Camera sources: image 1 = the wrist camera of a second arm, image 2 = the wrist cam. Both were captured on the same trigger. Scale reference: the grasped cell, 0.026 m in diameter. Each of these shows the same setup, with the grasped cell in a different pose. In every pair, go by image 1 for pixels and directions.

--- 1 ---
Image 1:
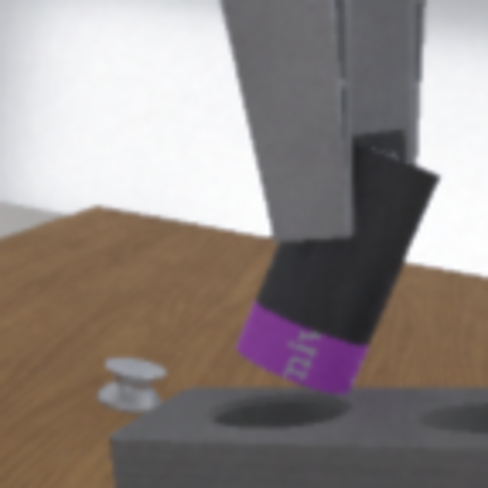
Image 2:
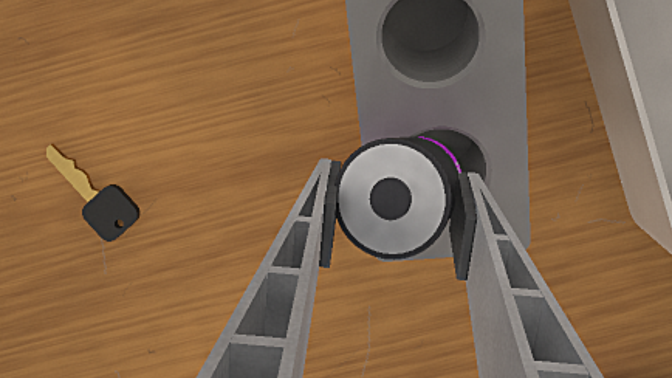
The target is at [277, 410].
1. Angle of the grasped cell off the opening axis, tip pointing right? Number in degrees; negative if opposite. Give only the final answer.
-26
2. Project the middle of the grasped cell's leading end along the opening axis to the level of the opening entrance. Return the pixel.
[294, 402]

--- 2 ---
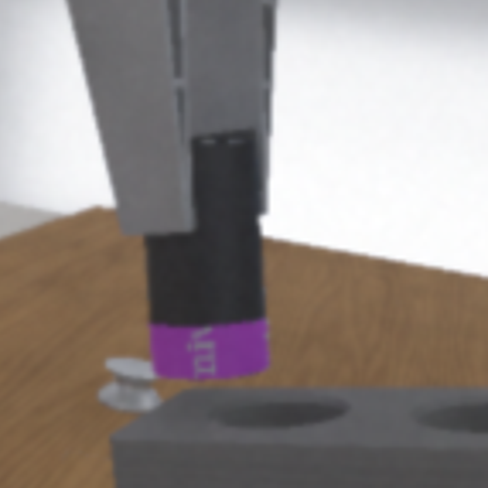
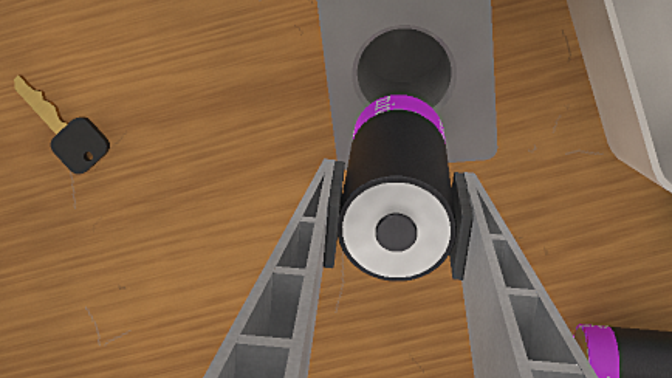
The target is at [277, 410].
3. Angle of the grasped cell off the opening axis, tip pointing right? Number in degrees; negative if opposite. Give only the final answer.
-2
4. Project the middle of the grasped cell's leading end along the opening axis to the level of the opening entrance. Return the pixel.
[213, 406]

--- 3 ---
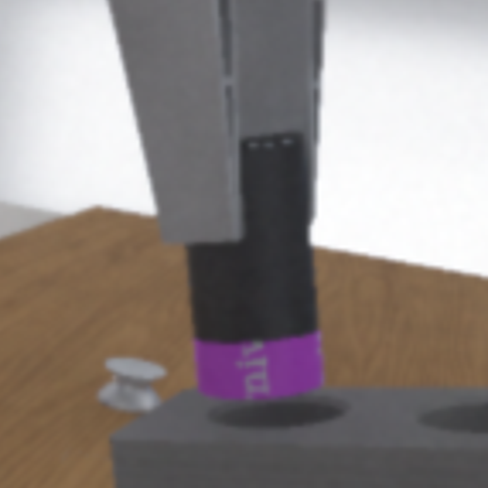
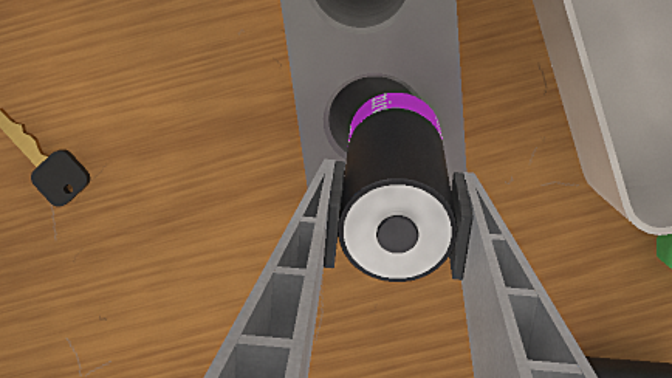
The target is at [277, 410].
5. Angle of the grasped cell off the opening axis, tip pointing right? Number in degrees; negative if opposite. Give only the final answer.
0
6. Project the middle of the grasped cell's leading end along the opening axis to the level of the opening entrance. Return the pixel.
[263, 417]

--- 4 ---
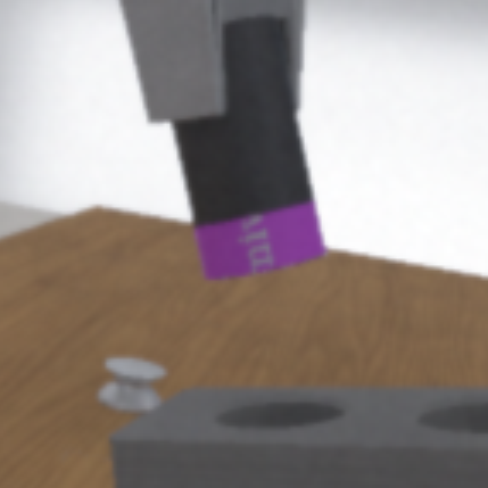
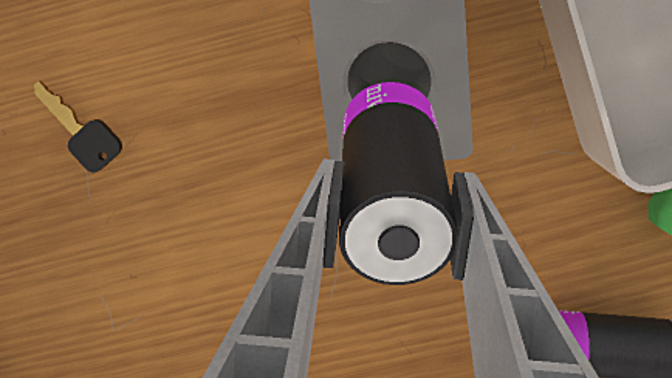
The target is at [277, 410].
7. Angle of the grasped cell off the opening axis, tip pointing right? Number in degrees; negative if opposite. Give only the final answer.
7
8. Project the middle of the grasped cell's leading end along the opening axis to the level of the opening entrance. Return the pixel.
[278, 410]

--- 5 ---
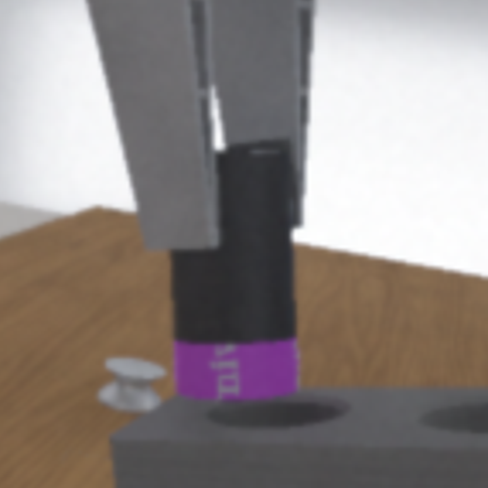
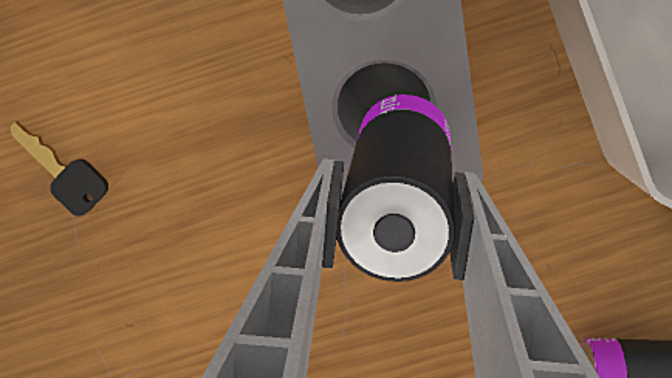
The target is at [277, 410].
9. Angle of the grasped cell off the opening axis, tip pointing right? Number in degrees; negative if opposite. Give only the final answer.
-3
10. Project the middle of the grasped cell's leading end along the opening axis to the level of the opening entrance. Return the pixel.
[238, 415]

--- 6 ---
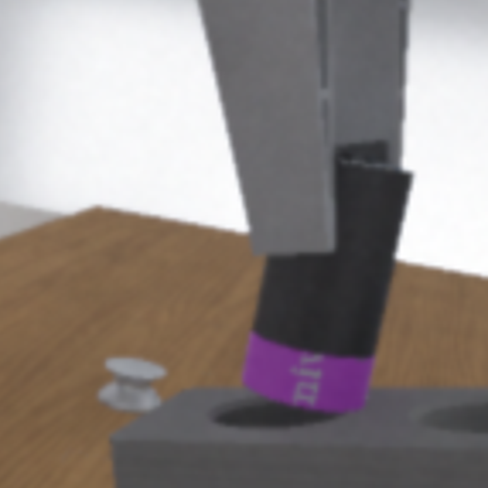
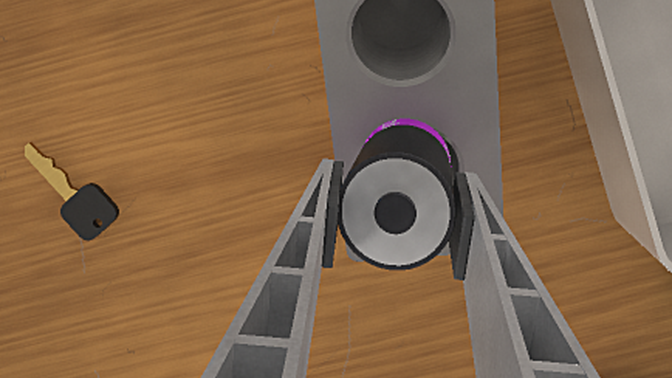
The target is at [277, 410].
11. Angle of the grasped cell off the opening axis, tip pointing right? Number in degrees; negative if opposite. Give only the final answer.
-16
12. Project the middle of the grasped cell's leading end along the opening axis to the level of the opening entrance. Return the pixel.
[303, 408]
